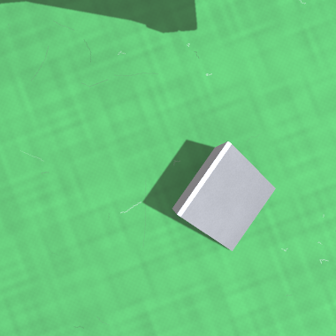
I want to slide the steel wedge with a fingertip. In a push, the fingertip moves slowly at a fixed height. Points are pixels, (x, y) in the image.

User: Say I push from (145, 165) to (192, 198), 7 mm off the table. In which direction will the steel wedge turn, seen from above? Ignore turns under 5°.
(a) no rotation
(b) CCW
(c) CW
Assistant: b
